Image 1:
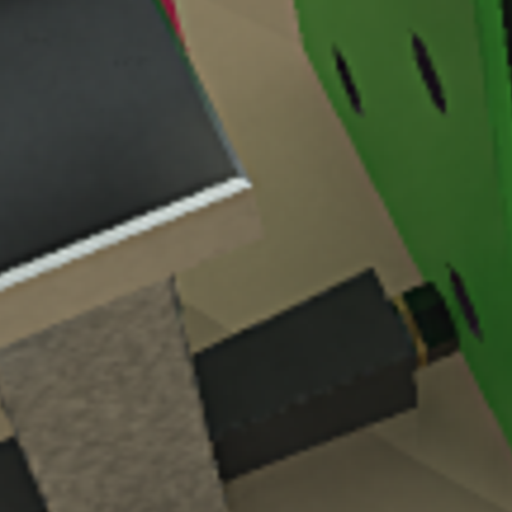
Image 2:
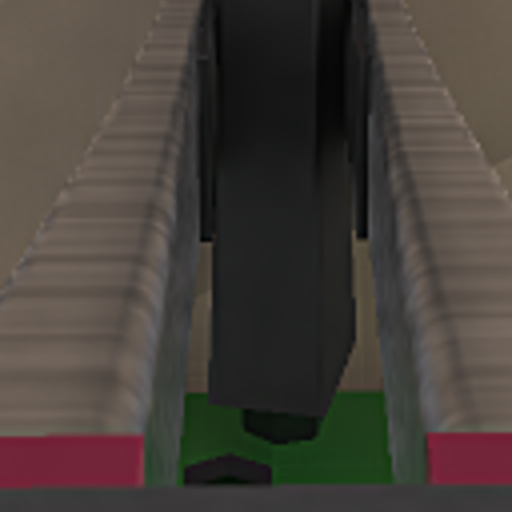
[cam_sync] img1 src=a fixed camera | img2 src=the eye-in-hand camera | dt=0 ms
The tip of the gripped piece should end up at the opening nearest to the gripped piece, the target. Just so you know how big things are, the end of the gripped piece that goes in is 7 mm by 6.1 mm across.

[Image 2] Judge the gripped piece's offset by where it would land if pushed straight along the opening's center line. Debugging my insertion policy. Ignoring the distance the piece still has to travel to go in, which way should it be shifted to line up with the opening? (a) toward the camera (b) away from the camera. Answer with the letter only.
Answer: a
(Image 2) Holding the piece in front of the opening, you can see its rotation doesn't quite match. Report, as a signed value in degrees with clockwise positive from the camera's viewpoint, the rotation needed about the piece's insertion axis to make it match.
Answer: -13 degrees
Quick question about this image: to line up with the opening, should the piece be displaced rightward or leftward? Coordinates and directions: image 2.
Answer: It should be displaced leftward.
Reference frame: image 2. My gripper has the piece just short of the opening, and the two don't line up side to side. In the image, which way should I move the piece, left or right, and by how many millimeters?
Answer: Left, 4.6 mm
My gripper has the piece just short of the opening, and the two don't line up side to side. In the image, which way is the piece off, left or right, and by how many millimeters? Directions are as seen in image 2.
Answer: Right, 4.6 mm
